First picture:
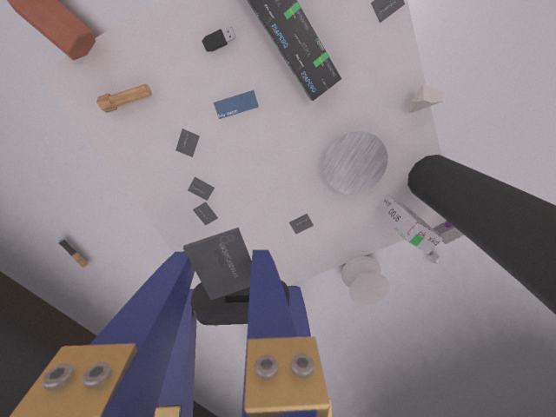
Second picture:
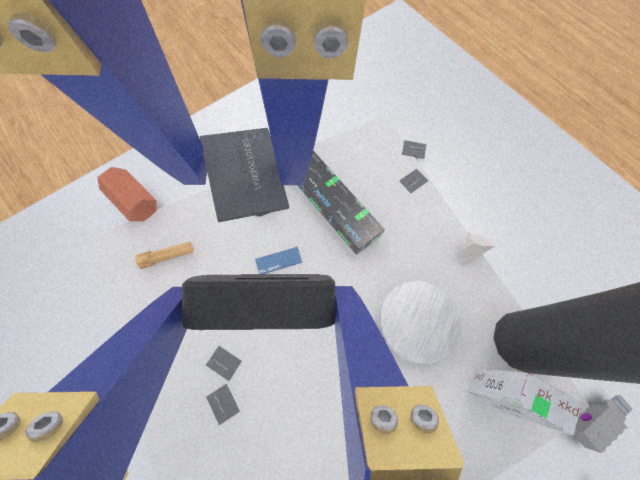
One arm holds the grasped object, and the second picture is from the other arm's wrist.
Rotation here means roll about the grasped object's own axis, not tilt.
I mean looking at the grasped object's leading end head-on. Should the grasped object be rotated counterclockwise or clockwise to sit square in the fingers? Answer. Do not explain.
Counterclockwise
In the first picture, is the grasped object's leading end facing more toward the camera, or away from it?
Away
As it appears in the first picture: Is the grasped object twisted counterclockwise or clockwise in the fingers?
Counterclockwise
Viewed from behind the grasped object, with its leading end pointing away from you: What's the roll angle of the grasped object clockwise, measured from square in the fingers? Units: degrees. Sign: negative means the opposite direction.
-9
